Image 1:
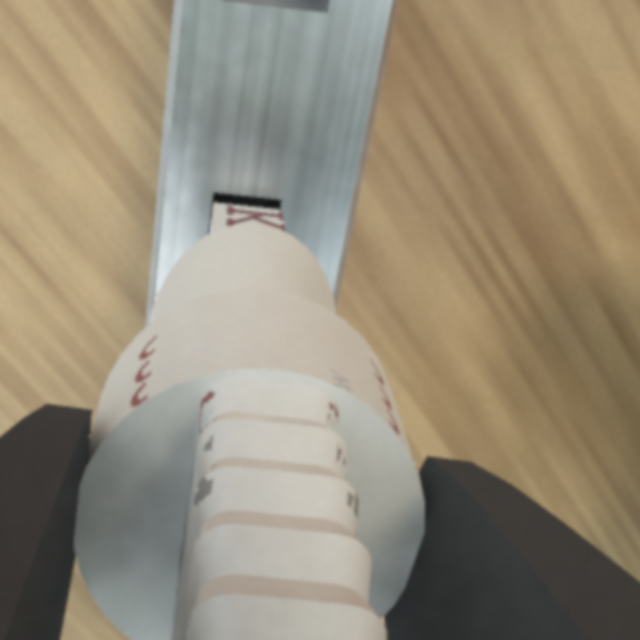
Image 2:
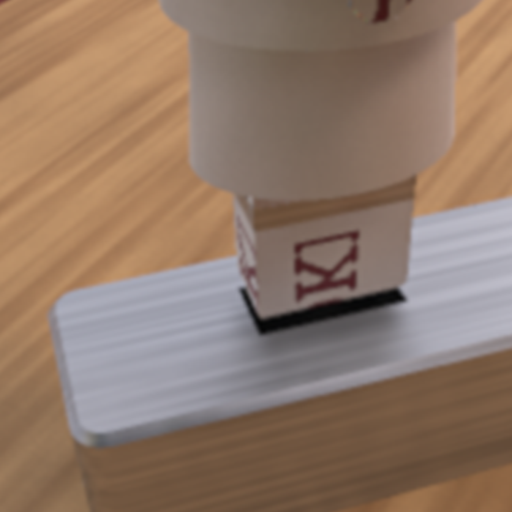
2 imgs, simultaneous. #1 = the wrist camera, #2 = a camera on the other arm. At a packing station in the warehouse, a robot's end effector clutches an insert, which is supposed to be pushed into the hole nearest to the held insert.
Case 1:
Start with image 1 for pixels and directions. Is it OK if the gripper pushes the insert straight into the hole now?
Yes. It's lined up and straight, so guide it straight in.
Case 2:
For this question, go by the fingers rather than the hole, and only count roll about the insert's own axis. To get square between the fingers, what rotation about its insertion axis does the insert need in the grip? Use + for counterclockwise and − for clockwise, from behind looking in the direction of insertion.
-2°
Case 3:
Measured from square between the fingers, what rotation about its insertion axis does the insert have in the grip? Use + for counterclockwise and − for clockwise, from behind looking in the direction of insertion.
2°
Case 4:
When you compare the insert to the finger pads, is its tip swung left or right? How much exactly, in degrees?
0°
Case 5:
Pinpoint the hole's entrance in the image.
(238, 259)
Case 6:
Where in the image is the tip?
(238, 268)
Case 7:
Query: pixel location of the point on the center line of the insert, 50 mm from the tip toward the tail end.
(245, 499)
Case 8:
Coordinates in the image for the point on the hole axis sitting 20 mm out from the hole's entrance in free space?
(240, 324)
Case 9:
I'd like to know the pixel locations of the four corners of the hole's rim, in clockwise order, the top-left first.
(213, 191), (282, 199), (262, 322), (198, 315)
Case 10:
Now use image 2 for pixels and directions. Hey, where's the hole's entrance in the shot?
(322, 294)
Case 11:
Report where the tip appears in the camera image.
(321, 280)
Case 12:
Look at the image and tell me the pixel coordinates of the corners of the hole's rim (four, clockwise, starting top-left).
(238, 288), (379, 256), (408, 301), (259, 335)
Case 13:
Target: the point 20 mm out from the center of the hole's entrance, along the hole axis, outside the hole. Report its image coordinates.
(323, 171)
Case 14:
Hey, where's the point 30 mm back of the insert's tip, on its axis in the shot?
(323, 79)
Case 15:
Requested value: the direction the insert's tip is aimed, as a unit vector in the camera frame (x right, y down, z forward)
[0.04, 0.76, 0.65]
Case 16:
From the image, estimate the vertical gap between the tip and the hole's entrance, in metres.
0.003 m
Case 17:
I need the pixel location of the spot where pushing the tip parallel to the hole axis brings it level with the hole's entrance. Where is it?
(321, 294)
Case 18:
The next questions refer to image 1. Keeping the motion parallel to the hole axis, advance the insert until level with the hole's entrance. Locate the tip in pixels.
(238, 260)
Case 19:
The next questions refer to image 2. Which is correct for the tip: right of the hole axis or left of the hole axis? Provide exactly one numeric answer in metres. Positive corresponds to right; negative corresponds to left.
0.000
